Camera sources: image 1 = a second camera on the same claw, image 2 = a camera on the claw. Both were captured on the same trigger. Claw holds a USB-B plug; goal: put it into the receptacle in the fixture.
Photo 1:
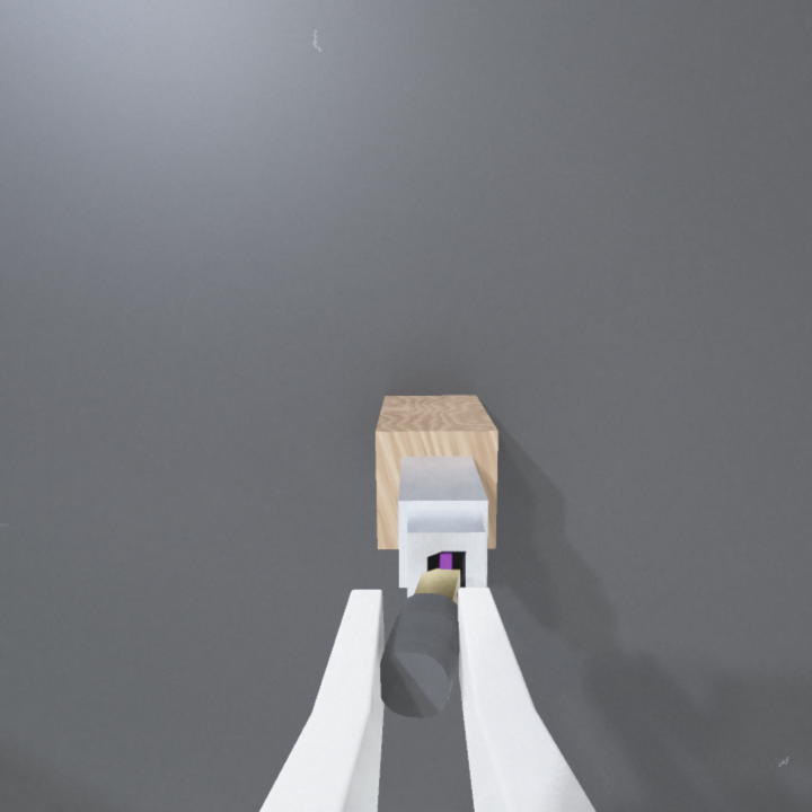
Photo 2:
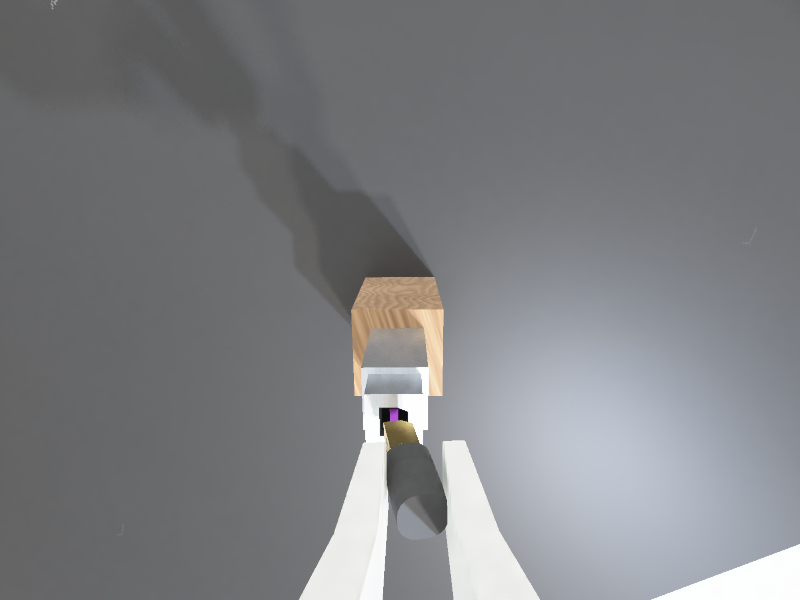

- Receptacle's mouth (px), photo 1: [446, 571]
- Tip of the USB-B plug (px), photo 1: [441, 588]
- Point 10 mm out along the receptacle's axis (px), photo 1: [449, 595]
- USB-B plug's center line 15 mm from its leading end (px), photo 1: [428, 630]
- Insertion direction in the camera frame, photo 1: [0.01, -0.18, 0.98]
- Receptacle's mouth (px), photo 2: [393, 421]
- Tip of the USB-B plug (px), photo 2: [398, 434]
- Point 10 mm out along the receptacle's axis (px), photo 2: [392, 442]
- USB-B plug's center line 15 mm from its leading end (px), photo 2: [409, 470]
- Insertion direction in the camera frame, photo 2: [0.01, -0.26, 0.97]
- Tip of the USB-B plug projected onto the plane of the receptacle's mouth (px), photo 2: [398, 420]
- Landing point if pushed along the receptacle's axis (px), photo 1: [439, 572]
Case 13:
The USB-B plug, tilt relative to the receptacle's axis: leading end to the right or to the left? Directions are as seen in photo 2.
Left
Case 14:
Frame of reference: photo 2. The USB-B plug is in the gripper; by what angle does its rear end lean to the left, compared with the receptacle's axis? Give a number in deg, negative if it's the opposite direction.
-10.4
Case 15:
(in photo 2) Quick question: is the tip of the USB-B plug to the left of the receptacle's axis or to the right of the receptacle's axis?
Right
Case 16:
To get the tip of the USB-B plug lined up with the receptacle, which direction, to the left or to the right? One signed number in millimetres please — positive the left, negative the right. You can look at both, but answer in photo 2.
1.3
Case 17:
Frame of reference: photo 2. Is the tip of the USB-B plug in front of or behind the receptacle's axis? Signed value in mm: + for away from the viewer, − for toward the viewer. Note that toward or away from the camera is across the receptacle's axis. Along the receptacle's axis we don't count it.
-0.4
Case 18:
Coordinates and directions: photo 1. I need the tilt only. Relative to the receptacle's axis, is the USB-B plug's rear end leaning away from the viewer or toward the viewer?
Toward
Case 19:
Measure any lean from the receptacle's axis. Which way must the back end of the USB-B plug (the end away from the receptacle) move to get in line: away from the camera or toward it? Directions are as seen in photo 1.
Away from the camera
